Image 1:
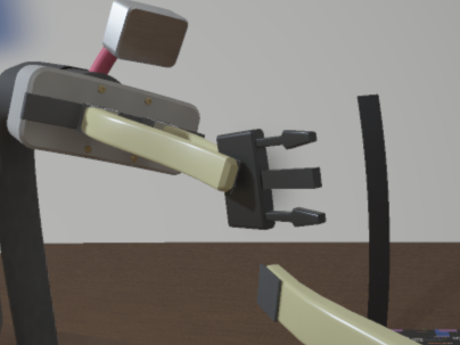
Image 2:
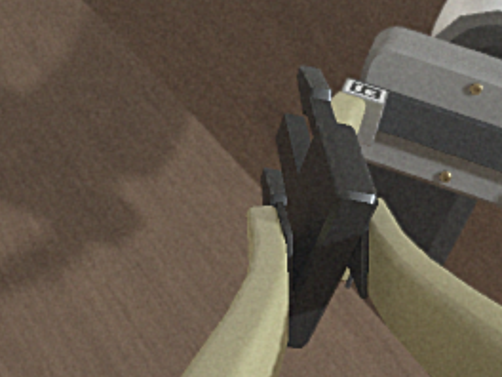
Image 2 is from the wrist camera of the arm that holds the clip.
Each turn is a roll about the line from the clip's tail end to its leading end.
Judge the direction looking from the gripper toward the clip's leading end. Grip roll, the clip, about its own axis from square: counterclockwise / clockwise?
clockwise
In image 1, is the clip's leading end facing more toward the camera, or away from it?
toward
